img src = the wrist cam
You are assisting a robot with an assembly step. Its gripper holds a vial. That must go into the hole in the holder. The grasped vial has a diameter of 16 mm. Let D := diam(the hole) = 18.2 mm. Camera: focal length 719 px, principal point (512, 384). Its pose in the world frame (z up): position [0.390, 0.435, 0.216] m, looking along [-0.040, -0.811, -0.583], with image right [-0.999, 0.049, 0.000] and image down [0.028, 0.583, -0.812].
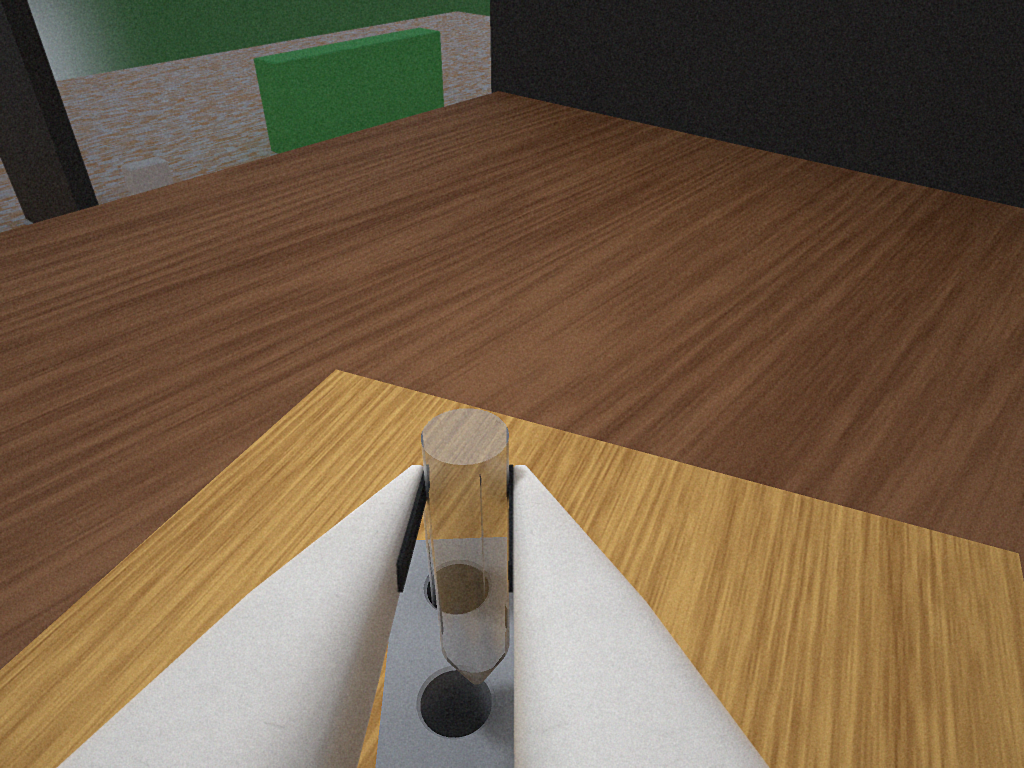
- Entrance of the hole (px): (456, 700)
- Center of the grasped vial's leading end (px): (476, 677)
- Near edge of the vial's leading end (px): (477, 684)
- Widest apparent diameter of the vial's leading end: 16 px
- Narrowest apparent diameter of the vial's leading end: 15 px
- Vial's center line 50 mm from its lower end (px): (470, 535)
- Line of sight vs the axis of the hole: 31°
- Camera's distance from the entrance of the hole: 20.0 cm
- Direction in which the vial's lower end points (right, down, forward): [0.00, 0.81, 0.58]
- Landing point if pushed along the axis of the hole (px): (478, 702)
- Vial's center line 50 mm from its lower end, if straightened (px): (470, 535)
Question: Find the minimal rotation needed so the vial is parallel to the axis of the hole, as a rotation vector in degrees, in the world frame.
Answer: [0, 0, 0]
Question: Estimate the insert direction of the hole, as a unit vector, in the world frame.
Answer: [0.00, 0.00, -1.00]
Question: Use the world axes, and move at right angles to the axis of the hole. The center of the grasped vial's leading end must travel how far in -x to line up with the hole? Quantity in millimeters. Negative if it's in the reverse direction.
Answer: -5.6
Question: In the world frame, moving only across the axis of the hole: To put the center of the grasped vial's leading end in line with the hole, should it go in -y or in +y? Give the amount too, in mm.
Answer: -y, 0.8 mm
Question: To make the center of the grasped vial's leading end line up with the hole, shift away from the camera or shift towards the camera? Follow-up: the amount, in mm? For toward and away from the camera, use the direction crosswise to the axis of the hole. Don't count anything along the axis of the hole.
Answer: Away, 1.2 mm
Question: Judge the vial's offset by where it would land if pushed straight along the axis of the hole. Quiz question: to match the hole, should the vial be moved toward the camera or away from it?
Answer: Away from it
